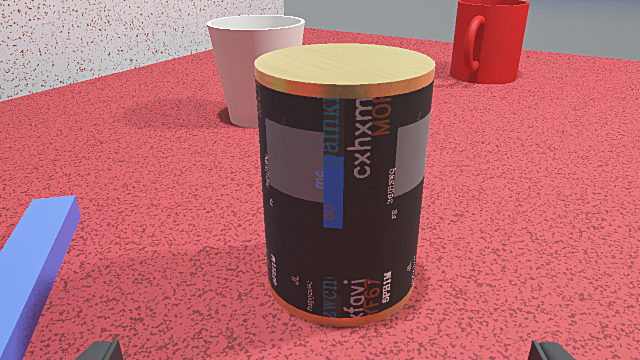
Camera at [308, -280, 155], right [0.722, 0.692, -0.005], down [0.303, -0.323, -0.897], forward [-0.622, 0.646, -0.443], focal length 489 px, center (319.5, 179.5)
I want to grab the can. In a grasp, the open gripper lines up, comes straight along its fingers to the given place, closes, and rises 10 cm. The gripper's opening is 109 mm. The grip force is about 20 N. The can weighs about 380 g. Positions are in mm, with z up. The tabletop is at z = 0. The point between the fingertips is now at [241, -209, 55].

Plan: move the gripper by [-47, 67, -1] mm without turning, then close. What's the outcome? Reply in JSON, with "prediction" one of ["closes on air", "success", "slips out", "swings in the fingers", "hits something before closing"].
{"prediction": "slips out"}

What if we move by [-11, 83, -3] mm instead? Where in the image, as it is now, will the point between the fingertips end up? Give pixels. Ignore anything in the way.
[447, 229]
